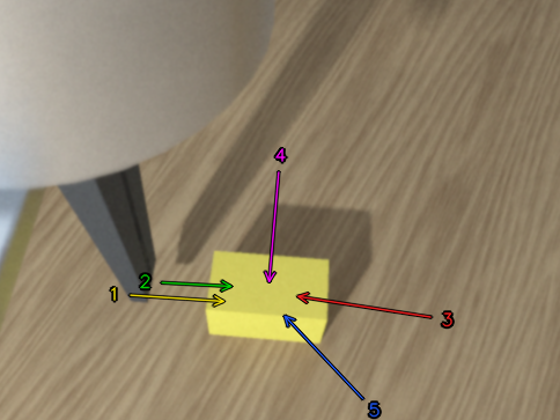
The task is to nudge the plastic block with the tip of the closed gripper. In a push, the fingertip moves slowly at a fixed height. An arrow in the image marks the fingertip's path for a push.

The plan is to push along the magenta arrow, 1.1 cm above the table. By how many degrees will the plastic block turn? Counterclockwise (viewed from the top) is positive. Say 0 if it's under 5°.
0
